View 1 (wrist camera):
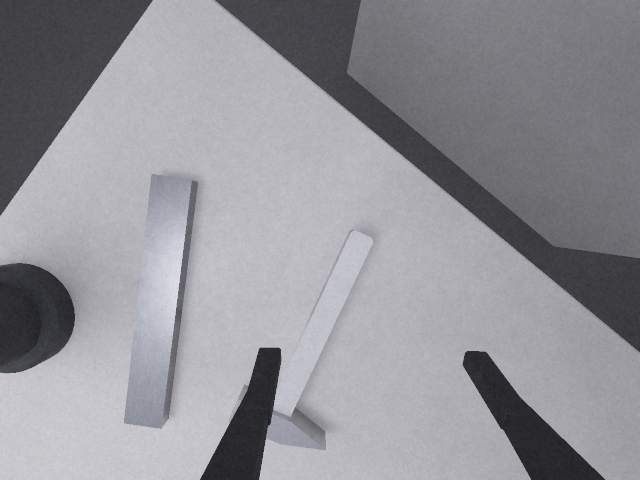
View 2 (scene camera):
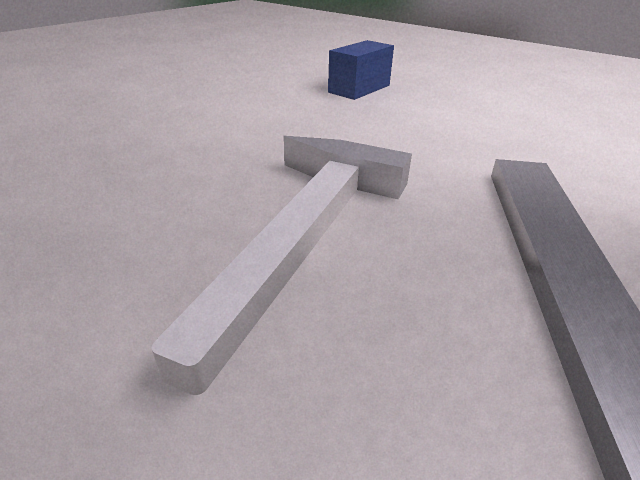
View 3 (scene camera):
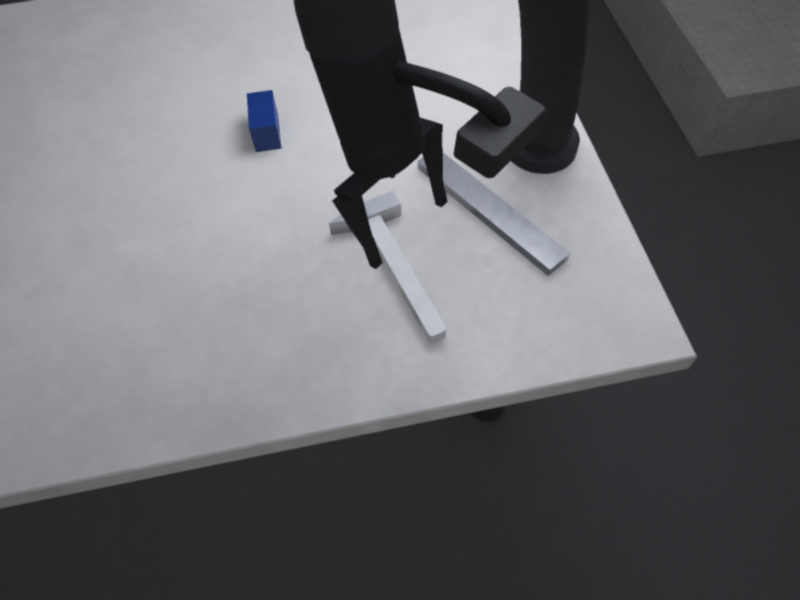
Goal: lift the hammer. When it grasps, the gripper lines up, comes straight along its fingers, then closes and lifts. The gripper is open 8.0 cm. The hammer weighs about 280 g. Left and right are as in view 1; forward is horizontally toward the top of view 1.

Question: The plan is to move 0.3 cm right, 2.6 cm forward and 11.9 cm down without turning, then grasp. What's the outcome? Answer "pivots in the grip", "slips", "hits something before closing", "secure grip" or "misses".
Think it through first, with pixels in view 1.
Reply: Open fingertips: (302, 257) and (400, 258)
Their height above the table: 1.3 cm
Way in: clear.
The fingers overlap it by 0.4 cm from their tips.
Width at the pads: 2.3 cm
Once gripped, the pads press on it about 25° from head-on.
Weight: about 280 g
Center of mass: (277, 407)
That's more twist than the pads can resist.
Answer: pivots in the grip
